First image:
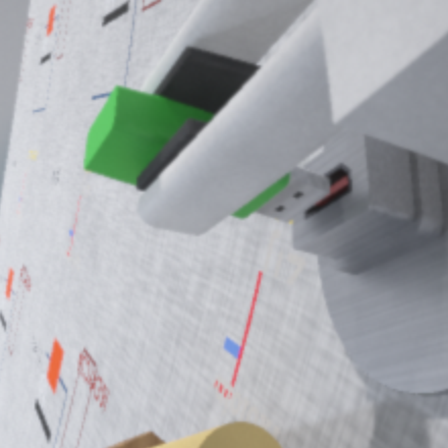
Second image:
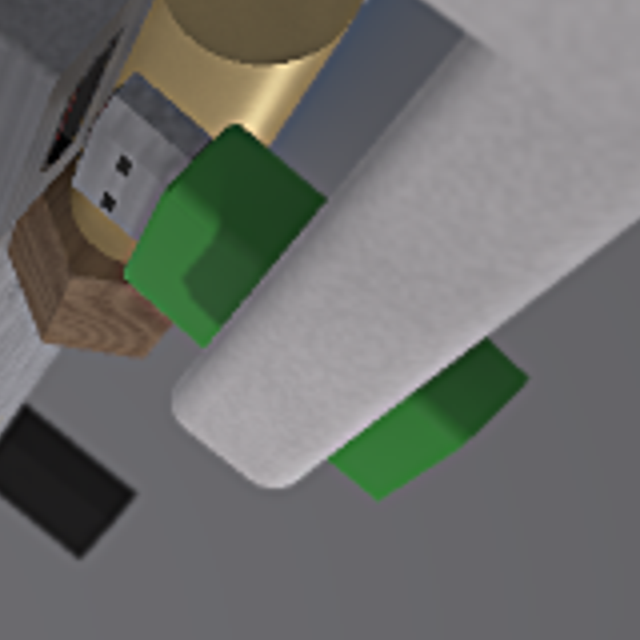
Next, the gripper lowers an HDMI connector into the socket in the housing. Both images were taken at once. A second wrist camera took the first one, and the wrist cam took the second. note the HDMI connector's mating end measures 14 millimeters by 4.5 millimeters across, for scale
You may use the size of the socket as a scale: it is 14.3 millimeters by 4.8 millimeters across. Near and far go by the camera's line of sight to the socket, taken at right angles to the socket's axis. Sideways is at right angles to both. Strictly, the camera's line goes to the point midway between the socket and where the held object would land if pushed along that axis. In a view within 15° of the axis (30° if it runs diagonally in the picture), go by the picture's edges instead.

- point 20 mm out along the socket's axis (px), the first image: (228, 164)
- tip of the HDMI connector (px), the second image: (98, 136)
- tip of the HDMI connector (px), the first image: (308, 197)
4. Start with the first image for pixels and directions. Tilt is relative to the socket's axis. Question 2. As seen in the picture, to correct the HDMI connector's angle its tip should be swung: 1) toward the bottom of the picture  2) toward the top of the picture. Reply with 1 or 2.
2
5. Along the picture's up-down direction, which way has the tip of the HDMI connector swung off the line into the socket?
Downward
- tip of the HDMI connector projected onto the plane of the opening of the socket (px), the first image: (319, 200)
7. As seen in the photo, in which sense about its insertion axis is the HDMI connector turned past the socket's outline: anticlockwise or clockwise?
anticlockwise
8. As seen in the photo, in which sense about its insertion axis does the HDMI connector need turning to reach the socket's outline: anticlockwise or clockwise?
clockwise
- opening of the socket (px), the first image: (326, 189)
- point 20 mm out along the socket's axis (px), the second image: (259, 253)
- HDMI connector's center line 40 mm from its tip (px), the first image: (100, 129)
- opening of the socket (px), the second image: (75, 112)
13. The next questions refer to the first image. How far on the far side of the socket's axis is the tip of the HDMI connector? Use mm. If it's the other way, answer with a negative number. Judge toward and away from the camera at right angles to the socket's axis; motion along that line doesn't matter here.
1.6
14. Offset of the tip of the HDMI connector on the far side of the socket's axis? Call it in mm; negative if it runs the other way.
1.6
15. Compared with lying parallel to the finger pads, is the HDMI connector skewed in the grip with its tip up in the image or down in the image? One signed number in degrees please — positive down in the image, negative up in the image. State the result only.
5
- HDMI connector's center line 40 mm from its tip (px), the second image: (446, 442)
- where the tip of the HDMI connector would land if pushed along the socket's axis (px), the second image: (77, 119)
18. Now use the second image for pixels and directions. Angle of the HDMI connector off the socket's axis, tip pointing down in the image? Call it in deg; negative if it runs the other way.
-3
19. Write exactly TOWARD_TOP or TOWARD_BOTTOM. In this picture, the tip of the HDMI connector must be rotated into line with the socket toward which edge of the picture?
TOWARD_BOTTOM
